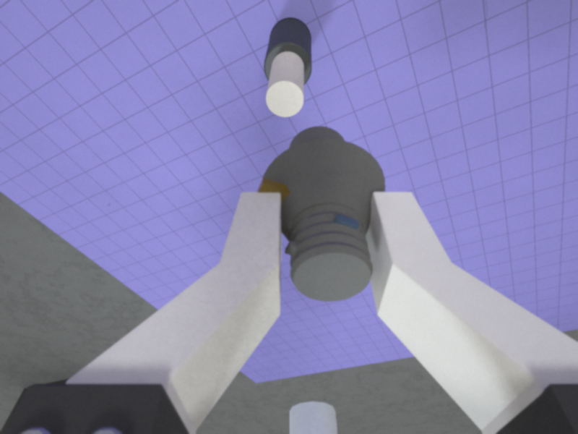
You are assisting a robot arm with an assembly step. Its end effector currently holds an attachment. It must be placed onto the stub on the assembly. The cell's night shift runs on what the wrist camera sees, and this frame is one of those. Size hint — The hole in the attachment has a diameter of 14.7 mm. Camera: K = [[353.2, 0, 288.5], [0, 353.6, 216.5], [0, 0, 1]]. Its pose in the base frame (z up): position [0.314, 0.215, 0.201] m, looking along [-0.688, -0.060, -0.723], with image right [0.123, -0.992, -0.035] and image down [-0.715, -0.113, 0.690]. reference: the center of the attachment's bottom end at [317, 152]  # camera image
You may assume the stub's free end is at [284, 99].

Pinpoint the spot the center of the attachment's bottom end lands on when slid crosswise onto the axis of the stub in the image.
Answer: [280, 144]
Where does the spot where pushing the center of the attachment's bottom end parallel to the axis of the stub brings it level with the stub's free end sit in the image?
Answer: [315, 106]
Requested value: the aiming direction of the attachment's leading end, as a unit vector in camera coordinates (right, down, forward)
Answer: [0.00, -0.67, 0.74]
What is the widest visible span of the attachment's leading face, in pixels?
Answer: 59 px
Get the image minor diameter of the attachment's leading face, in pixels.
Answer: 50 px
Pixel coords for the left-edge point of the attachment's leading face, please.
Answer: [288, 152]
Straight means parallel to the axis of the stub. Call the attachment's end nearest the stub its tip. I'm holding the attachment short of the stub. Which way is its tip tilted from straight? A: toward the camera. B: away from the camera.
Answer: B
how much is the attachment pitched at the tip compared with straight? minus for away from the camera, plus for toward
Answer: -2°
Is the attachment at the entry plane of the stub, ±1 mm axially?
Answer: No
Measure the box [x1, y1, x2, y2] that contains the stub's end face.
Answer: [266, 81, 303, 117]
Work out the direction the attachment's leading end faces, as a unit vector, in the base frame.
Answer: [-0.04, 0.03, -1.00]
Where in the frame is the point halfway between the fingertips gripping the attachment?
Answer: [324, 220]
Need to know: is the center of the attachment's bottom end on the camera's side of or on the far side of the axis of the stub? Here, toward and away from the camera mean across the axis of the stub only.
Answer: Far side
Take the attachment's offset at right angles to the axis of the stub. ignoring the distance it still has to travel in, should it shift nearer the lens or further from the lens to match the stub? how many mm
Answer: nearer the lens, 2.5 mm
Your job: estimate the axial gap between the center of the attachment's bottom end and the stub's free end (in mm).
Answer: 29.8 mm
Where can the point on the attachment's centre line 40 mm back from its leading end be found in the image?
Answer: [328, 249]
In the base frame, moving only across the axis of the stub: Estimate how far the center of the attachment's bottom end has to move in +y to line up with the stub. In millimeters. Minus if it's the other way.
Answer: 11.5
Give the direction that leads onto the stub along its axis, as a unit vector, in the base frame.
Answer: [0.00, 0.00, -1.00]
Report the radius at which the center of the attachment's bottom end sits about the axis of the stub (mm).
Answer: 11.6 mm
